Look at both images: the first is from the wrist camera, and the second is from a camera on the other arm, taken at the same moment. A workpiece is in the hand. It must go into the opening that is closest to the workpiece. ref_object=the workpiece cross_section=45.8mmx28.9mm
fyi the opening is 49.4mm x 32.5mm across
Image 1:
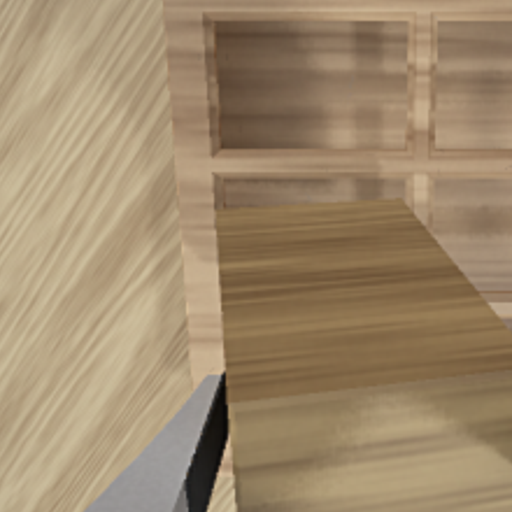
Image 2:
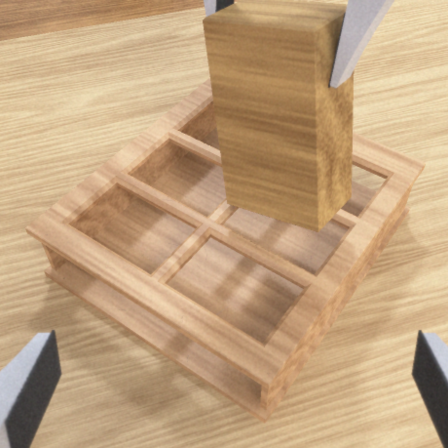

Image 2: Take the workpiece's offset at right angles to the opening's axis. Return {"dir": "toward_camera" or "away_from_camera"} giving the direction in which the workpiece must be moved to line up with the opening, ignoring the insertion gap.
{"dir": "toward_camera"}

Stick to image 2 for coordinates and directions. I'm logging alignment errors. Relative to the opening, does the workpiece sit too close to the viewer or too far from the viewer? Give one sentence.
It sits too far from the viewer.

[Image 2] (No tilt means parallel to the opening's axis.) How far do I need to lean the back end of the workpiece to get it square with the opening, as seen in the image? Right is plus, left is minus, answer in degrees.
7.8°

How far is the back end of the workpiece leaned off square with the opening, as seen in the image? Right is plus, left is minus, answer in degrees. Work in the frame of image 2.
-7.8°

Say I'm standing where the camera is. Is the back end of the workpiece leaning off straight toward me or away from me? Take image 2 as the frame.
Away
